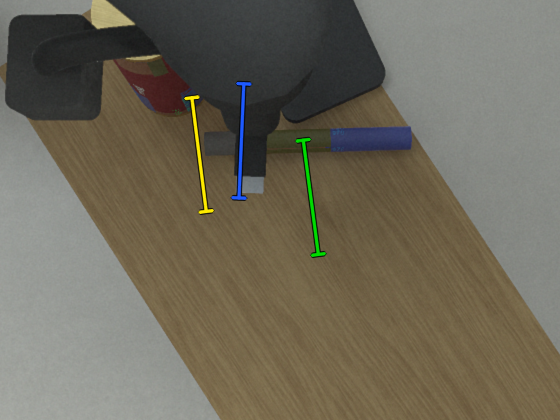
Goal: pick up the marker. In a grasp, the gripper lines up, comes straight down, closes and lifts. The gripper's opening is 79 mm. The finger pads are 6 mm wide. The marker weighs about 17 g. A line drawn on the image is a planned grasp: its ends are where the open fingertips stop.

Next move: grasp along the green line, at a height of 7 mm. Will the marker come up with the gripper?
No
